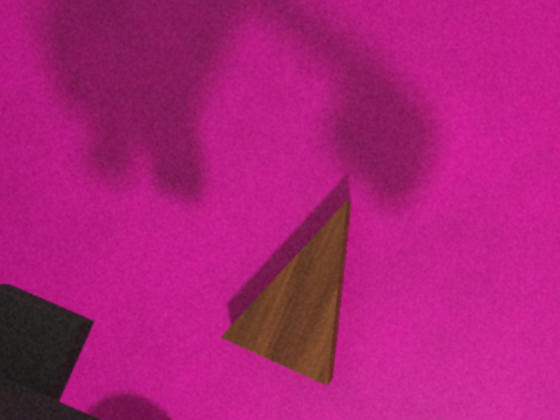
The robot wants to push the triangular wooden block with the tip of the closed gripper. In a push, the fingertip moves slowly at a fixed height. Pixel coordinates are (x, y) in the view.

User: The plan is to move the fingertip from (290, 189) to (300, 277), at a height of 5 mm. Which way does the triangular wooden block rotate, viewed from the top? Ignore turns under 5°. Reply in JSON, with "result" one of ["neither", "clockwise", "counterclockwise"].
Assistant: {"result": "clockwise"}
